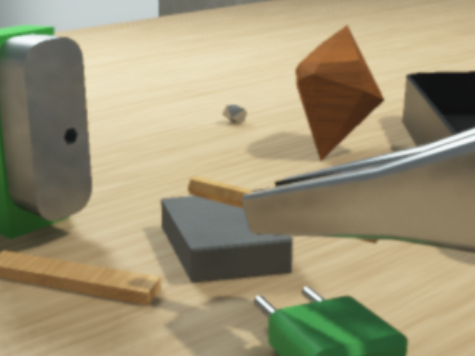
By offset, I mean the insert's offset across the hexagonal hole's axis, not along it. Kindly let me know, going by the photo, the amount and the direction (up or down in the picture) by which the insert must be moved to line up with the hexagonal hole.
Up, 7 mm

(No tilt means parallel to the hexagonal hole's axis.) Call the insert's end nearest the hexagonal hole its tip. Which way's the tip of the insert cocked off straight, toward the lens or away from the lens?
Toward

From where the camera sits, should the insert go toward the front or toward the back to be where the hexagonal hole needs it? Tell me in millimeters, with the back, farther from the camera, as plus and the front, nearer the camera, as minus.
-2 mm

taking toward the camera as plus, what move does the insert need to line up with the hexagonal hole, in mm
+2 mm

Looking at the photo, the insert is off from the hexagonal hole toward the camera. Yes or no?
No
